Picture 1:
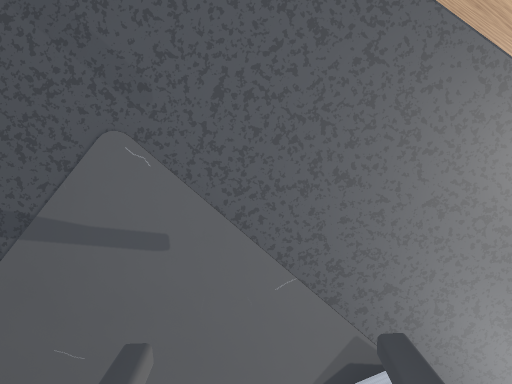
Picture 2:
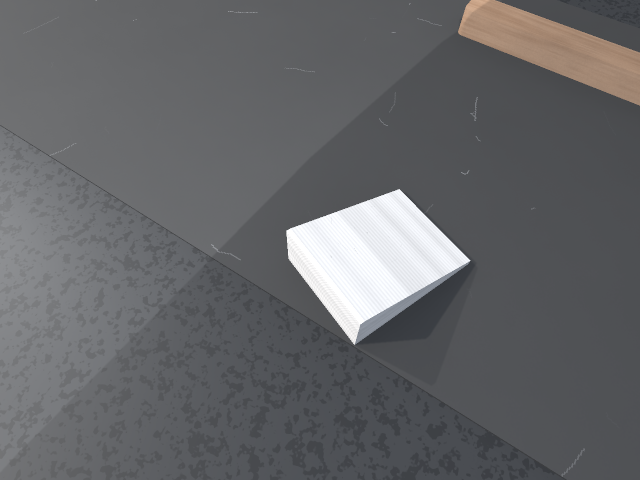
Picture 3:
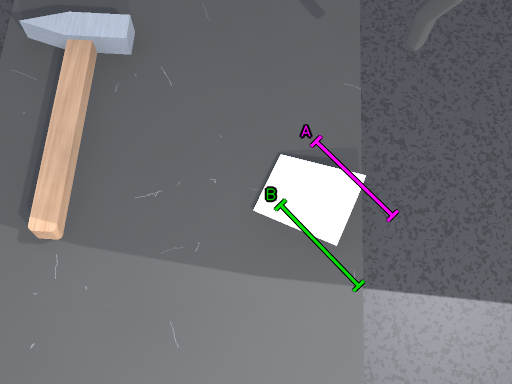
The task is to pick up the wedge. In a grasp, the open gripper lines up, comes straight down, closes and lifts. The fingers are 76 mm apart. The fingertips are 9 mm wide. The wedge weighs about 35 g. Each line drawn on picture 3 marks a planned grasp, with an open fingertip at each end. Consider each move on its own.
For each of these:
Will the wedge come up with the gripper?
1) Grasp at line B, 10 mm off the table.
No
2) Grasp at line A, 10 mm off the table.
No
